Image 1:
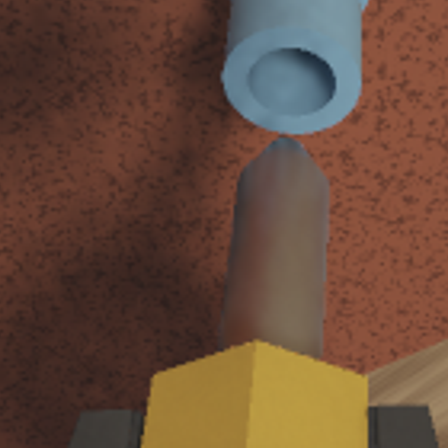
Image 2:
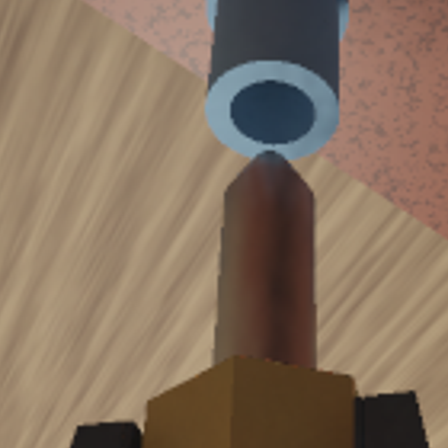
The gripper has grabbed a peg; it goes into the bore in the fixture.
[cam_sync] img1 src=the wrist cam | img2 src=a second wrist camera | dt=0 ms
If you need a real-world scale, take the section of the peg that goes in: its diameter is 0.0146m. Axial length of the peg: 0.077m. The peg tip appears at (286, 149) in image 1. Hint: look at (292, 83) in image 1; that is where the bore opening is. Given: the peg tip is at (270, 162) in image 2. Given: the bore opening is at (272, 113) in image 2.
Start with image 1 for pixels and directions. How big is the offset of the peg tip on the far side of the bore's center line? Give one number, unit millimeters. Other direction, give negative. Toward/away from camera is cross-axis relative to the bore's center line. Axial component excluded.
2.0
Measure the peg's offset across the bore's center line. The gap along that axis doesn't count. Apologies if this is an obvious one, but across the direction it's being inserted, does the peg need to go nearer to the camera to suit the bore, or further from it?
nearer
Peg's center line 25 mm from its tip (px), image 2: (267, 280)
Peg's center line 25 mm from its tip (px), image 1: (276, 267)
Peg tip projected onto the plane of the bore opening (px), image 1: (290, 91)
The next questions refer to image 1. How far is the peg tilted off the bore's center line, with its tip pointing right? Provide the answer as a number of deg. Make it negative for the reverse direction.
0.9
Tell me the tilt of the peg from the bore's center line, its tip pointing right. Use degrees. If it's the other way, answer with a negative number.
0.9
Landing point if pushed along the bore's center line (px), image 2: (273, 105)
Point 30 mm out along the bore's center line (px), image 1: (284, 213)
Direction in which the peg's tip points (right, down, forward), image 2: [-0.05, -0.78, 0.62]
